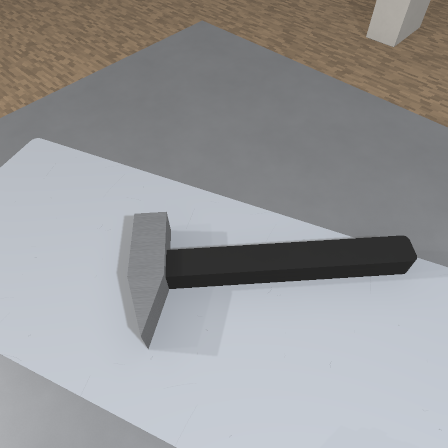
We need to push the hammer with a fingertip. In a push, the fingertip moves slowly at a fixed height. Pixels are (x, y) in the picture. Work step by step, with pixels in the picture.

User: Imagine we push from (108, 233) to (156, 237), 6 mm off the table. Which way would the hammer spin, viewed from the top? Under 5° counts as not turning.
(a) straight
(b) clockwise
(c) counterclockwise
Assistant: Center of mass: (165, 264)
Looking along the push, its line passes 32 mm left of the center of mass.
Pushing on the left turns it clockwise.
Answer: b
